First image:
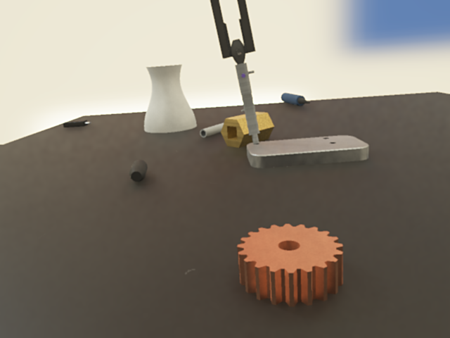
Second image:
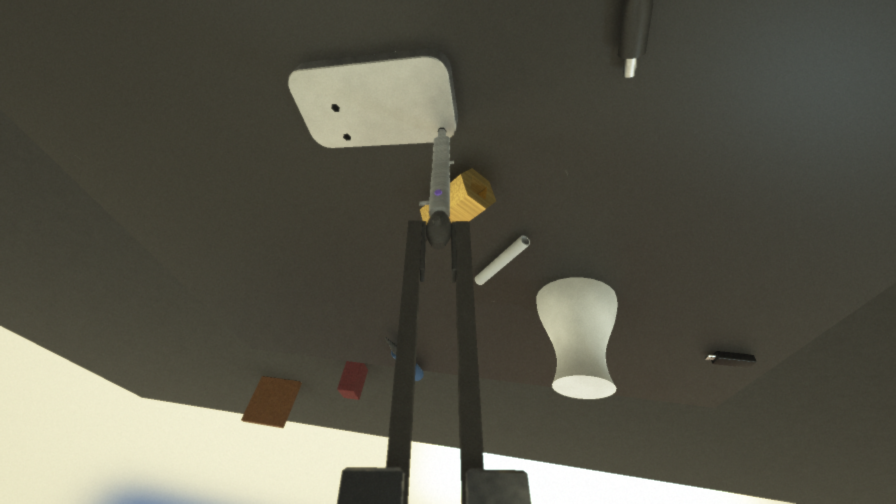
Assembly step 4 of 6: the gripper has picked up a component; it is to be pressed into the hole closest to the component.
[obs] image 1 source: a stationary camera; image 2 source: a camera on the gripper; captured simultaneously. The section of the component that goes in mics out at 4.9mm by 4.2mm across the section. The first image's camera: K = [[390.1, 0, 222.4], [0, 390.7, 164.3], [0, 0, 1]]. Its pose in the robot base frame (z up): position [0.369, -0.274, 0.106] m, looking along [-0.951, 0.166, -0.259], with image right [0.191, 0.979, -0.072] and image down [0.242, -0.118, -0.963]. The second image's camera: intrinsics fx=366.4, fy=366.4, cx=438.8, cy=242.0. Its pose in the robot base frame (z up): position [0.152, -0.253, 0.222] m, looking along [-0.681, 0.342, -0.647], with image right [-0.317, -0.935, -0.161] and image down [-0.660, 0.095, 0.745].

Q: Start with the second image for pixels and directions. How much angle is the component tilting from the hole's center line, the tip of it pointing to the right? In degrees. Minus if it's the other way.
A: -7.8
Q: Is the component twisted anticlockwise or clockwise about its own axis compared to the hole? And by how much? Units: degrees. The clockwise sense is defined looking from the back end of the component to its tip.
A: Can't tell exactly from this view: somewhere between 11.0° clockwise and 21.0° anticlockwise. A closer look or another angle would help.
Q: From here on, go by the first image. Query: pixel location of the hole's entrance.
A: [256, 143]
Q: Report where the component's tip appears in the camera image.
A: [256, 143]
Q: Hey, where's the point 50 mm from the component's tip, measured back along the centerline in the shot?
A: [244, 85]
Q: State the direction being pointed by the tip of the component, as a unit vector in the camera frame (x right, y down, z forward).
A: [0.21, 0.95, 0.23]
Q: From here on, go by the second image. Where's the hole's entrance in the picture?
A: [442, 131]
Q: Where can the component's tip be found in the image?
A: [442, 132]
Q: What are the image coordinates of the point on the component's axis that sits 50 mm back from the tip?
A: [440, 188]
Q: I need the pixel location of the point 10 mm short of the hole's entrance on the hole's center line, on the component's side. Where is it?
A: [439, 141]
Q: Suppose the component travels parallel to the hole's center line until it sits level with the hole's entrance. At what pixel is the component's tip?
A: [442, 131]
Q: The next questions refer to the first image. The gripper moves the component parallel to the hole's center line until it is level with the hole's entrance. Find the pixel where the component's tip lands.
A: [256, 143]
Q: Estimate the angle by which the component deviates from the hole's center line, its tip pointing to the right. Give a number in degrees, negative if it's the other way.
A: +8.0
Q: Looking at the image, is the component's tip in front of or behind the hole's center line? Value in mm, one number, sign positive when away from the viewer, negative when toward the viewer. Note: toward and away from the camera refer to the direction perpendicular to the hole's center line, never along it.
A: +0.1
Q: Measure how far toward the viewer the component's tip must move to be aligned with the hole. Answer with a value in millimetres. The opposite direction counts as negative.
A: +0.1
